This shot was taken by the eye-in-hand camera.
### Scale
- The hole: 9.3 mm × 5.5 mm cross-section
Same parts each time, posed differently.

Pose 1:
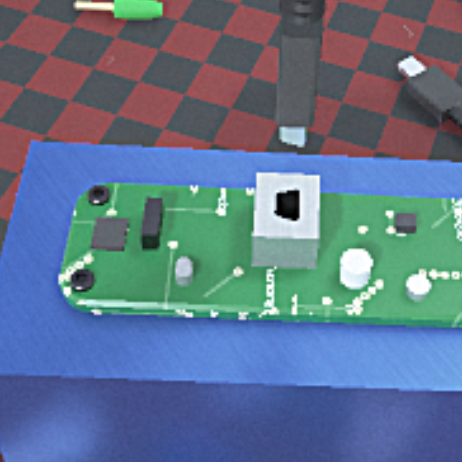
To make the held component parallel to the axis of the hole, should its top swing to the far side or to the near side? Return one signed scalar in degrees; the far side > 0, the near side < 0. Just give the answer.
0
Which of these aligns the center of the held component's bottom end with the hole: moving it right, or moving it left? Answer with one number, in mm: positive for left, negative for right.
0.0
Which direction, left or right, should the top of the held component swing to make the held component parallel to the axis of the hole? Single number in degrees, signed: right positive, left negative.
0
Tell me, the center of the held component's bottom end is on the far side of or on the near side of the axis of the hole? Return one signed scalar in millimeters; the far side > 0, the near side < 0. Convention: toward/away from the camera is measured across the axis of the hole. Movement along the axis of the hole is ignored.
0.0
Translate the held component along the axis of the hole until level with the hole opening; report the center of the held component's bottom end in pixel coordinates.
(287, 204)
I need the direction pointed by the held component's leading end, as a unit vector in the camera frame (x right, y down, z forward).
[-0.07, 0.66, 0.75]

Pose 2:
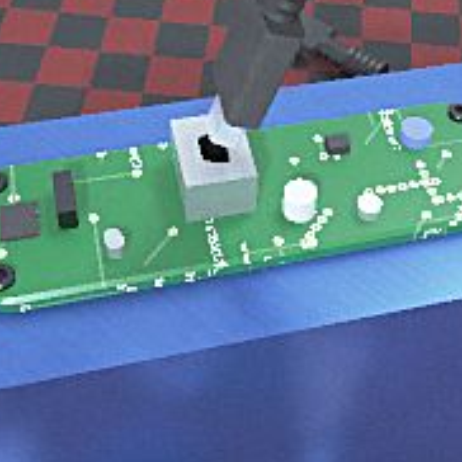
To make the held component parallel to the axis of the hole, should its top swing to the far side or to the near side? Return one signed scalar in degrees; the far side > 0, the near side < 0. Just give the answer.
-4
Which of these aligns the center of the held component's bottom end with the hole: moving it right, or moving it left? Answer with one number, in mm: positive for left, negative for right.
1.3
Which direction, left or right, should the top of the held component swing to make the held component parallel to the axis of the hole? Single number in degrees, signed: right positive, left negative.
-18
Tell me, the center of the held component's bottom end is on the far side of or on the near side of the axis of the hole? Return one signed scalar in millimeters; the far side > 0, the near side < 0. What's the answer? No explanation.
0.9
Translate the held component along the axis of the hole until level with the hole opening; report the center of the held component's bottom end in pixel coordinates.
(219, 144)
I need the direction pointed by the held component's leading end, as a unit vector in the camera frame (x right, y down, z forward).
[-0.38, 0.67, 0.63]
